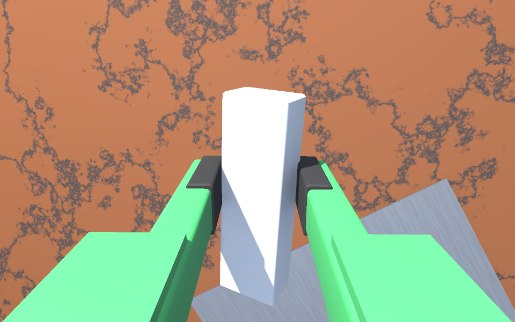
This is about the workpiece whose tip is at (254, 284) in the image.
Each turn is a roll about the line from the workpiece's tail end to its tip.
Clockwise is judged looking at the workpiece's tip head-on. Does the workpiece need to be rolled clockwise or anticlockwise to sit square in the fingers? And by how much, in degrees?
clockwise, 27 degrees

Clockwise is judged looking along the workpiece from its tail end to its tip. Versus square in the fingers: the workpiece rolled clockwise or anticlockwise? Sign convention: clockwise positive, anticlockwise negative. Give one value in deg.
27

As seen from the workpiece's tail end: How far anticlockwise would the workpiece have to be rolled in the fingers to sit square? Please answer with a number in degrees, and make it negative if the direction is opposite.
27

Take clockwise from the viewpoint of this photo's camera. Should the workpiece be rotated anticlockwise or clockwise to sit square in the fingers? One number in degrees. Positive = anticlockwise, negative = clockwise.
27
